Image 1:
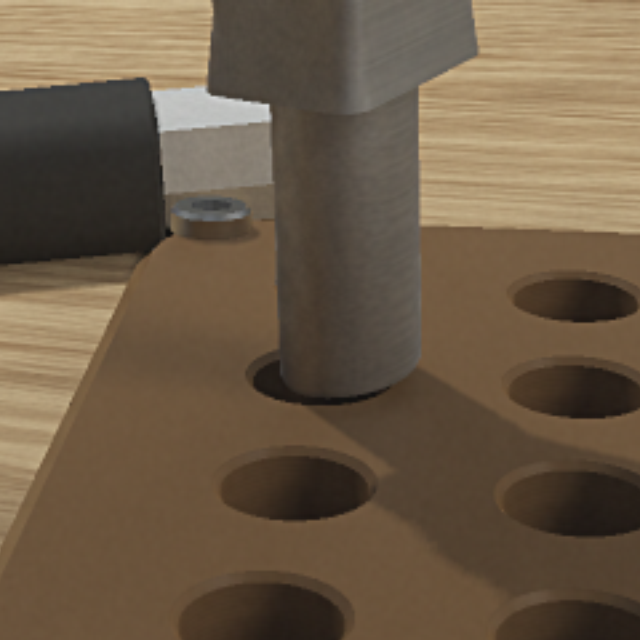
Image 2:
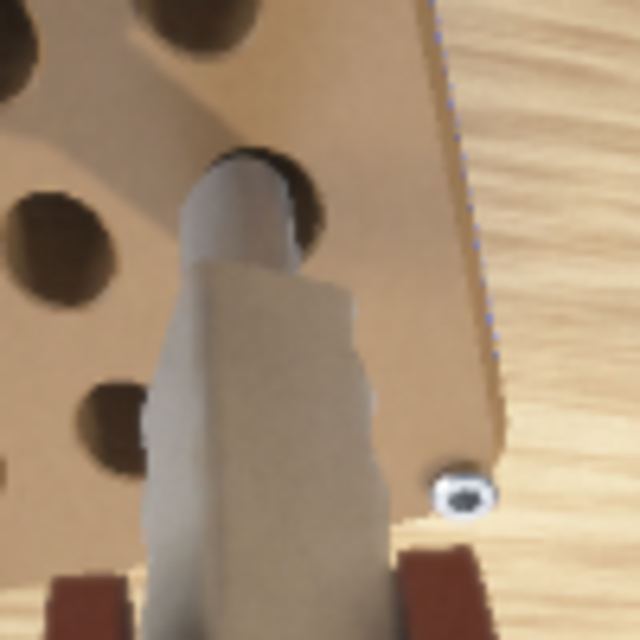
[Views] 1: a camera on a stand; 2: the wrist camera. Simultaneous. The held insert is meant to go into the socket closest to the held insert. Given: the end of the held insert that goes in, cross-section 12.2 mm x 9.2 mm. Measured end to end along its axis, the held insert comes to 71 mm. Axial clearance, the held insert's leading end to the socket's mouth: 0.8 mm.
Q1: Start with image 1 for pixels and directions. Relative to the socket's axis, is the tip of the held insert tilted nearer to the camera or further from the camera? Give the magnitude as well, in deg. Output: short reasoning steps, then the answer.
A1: If it were straight, the held insert would be seen about 72° from end-on
It's seen about 68° from end-on
Its tail end leans 72 - 68 = 4° nearer to the camera, so its tip points further from the camera
So: further, 4°

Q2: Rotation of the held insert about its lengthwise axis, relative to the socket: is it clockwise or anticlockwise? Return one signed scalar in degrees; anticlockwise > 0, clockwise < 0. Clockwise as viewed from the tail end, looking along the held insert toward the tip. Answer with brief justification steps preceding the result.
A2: Across its tip, its midline runs from (301, 357) to (402, 379)
Matched to the socket, that would run from (291, 368) to (411, 367)
So it's rolled about 29° clockwise
So: -29

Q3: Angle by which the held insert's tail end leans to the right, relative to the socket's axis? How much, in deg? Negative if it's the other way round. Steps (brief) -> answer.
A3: Tip at (351, 368)
20 mm back along its center line: (344, 98)
If it were straight, that would be at (362, 92)
The difference has a component of 18.0 px to the left
At about 14.56 px/mm, that's 18.0 / 14.56 = 1.2 mm
Its tail end leans asin(1.2 / 20) = 3° that way, so its tip points to the right
So: -3
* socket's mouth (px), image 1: (320, 374)
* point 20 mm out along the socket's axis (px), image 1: (330, 101)
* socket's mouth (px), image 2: (261, 212)
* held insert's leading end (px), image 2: (234, 216)
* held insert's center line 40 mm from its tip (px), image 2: (258, 526)
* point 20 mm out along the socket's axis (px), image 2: (265, 362)
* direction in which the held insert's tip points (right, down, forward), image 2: [-0.05, -0.69, 0.73]
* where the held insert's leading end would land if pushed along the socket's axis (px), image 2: (234, 210)
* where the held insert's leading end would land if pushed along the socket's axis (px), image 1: (350, 378)

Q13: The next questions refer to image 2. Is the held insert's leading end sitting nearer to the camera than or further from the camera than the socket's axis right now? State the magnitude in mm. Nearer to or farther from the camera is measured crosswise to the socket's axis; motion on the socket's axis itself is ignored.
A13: nearer, 0.2 mm
